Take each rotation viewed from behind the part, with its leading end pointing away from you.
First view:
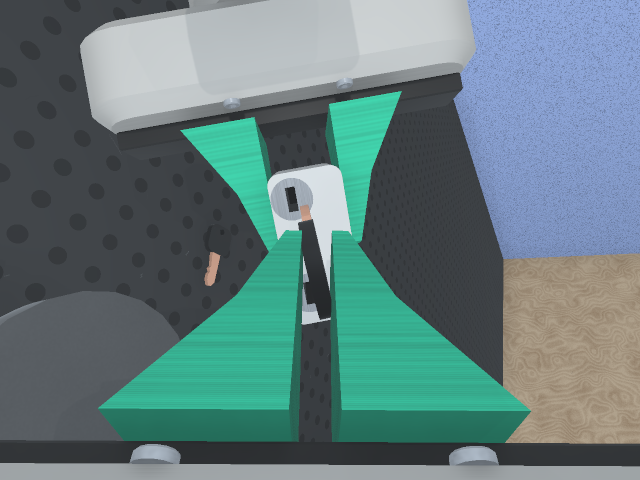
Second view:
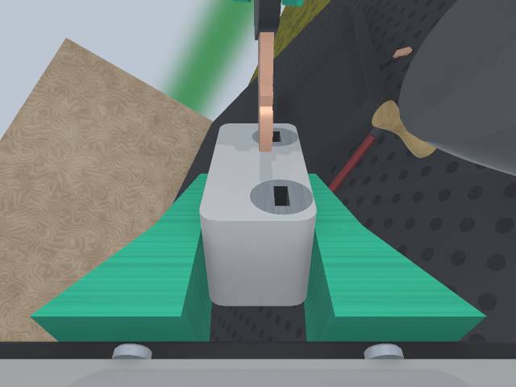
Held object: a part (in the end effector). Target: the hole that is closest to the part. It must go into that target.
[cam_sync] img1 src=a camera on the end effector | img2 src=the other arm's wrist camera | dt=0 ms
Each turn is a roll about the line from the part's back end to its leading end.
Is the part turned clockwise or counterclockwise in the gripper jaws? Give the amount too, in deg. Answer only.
counterclockwise, 12.2 degrees
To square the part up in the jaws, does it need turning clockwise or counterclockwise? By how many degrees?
clockwise, 12.2 degrees
